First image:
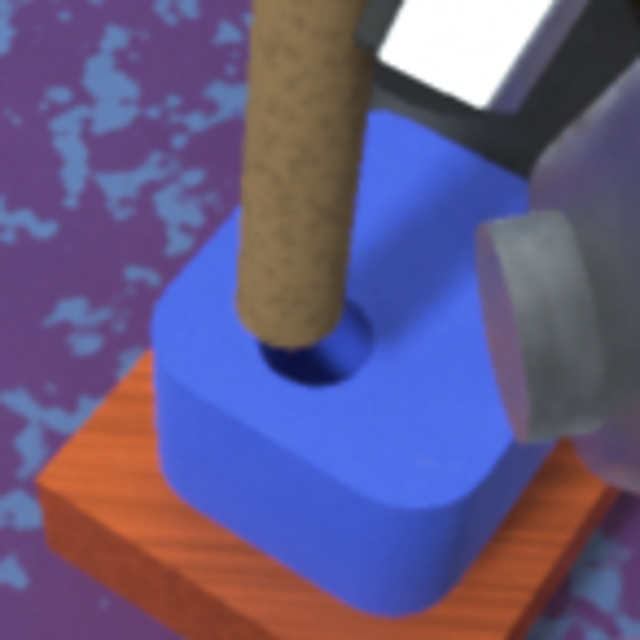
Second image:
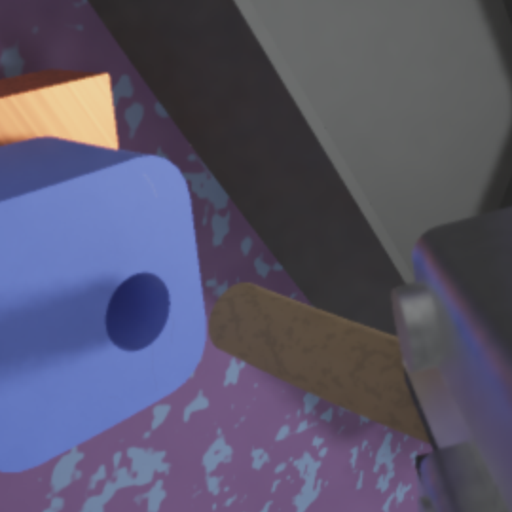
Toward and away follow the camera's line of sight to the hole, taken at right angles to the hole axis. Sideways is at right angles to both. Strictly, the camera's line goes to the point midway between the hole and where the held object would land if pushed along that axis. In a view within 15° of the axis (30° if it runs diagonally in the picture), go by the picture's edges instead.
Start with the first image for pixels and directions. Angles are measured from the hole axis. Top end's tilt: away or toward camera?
away
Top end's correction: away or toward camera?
toward
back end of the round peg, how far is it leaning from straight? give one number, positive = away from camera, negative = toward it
+6.1°
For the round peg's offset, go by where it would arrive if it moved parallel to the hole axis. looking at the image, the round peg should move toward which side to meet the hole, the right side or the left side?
the right side
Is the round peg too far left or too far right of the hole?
left
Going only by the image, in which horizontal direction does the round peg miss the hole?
Leftward
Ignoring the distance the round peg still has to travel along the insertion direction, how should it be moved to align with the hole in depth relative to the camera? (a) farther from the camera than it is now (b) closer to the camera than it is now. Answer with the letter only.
a
